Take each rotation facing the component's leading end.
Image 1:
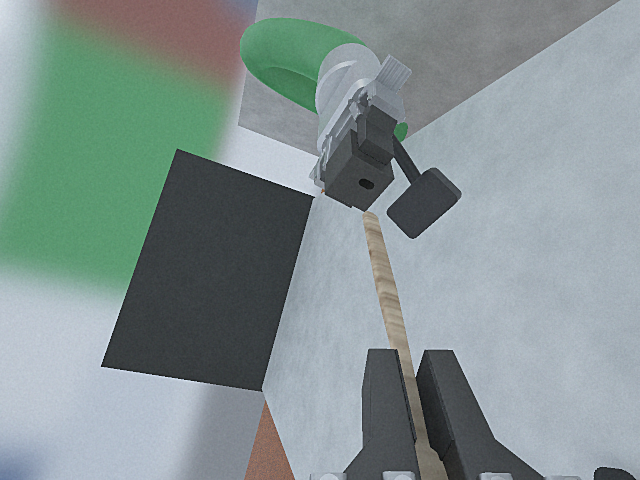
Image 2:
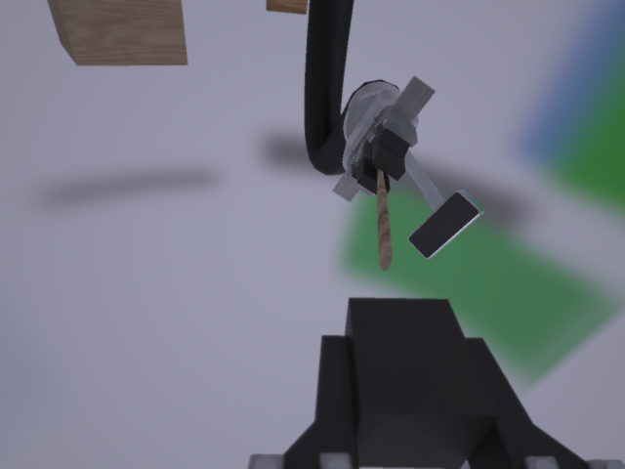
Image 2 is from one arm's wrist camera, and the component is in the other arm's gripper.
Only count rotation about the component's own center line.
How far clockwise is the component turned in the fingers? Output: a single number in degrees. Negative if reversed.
-21
